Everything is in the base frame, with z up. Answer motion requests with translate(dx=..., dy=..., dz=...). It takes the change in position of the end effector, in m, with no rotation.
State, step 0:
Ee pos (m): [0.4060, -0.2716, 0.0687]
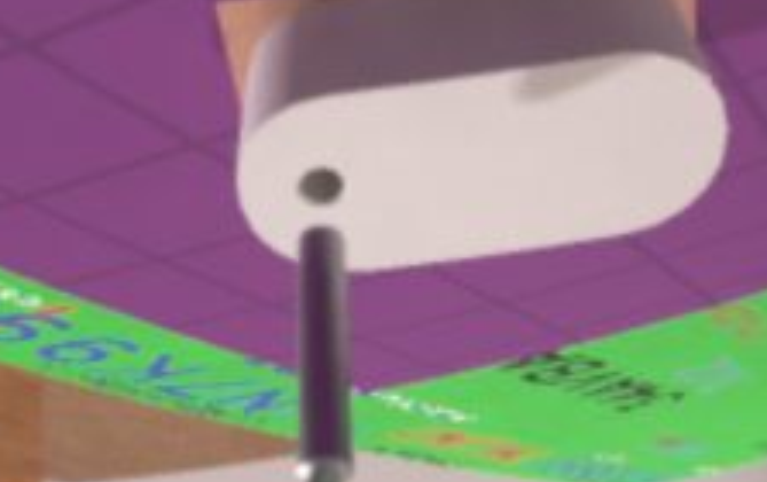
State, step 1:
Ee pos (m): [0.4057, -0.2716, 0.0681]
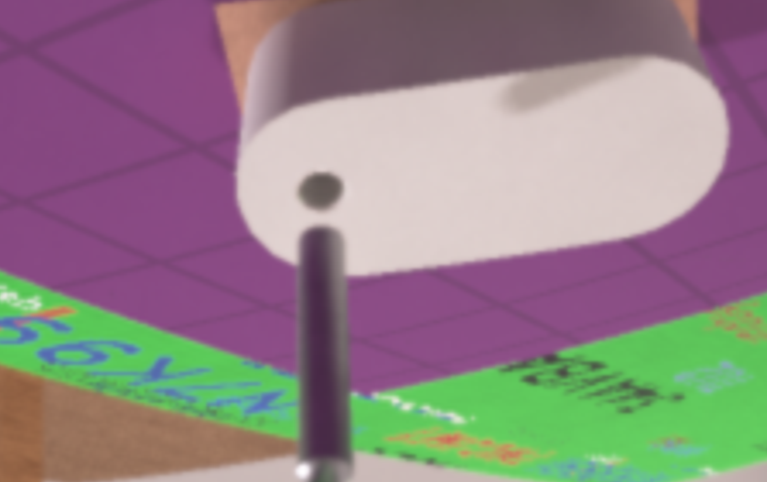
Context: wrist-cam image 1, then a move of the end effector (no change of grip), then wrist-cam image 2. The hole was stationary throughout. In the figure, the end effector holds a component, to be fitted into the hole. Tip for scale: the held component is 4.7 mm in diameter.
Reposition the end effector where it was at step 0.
translate(dx=0.0003, dy=0.0000, dz=0.0006)
